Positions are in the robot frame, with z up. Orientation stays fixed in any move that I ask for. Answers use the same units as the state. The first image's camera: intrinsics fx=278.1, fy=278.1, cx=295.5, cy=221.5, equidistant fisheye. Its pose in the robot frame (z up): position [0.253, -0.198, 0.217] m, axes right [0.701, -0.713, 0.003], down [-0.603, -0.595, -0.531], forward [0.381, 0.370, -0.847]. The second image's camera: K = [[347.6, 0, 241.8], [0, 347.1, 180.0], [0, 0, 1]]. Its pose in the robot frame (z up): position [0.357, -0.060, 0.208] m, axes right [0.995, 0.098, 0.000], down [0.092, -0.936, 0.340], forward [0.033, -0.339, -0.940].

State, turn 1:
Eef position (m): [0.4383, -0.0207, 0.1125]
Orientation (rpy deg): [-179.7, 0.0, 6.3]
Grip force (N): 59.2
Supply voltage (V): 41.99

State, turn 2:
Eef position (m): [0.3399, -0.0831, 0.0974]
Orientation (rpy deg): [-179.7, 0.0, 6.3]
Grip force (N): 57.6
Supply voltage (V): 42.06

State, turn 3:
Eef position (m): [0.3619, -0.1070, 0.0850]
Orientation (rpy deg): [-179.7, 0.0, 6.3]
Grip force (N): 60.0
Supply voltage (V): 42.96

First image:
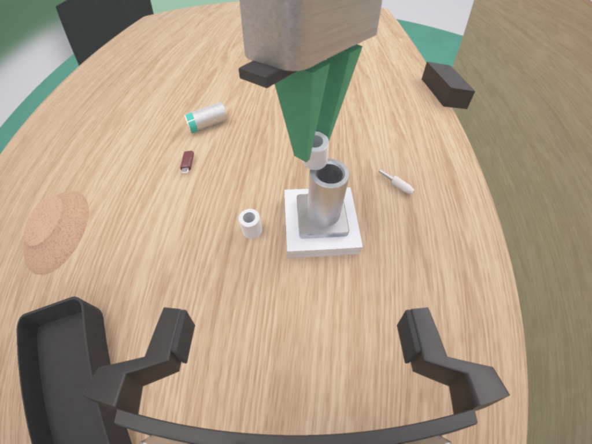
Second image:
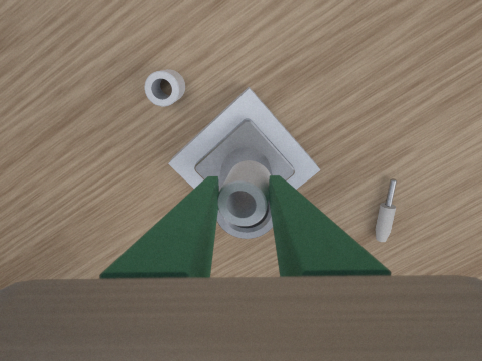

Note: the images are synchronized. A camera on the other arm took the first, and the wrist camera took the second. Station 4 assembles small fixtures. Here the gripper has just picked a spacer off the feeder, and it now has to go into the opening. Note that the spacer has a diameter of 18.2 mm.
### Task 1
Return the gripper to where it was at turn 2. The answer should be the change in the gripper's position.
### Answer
[-0.0220, 0.0239, 0.0124]
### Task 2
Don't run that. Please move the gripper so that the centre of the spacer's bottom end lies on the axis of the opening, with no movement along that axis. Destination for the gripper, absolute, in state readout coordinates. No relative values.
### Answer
[0.3622, -0.1212, 0.0850]
